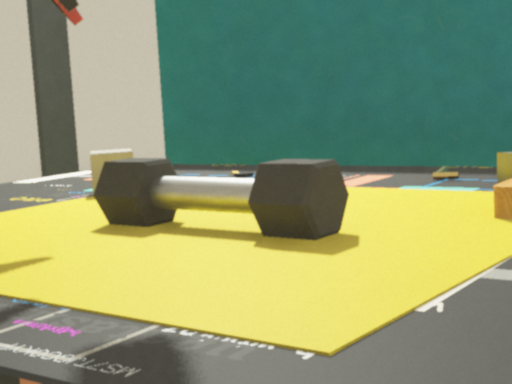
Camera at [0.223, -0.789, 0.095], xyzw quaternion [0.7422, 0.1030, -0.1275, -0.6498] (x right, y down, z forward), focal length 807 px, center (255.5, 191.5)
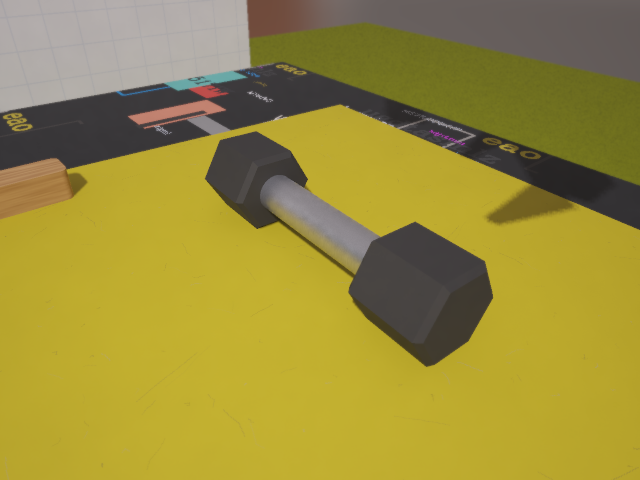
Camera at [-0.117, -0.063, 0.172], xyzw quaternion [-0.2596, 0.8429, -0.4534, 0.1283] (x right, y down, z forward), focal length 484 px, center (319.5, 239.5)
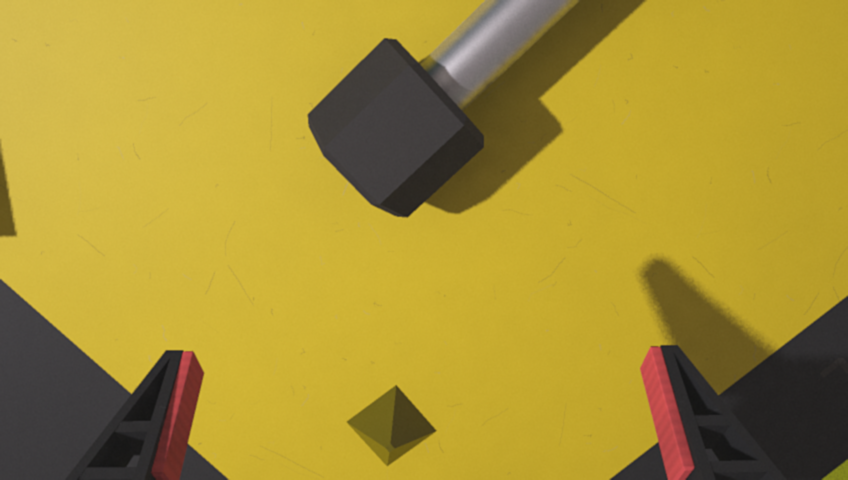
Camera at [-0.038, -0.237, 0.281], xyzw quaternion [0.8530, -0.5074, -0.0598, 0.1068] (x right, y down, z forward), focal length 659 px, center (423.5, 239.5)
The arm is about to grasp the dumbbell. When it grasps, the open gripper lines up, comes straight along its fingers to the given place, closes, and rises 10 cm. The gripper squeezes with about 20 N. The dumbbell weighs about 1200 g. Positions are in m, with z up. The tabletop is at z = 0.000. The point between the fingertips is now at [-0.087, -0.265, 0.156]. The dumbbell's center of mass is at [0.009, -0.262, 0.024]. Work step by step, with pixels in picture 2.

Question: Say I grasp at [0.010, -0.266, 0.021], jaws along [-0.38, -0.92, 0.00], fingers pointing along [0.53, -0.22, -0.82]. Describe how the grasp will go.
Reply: Open fingertips: [257, 250] and [386, 206]
Their height above the table: 0.021 m
Way in: clear.
The fingers overlap it by 0.021 m from their tips.
Width at the pads: 0.024 m
Once gripped, the pads press on it about 5° from head-on.
Weight: about 1200 g
Center of mass: [324, 225]
The pads can hold that.
Answer: It's held firmly, and lifts cleanly.
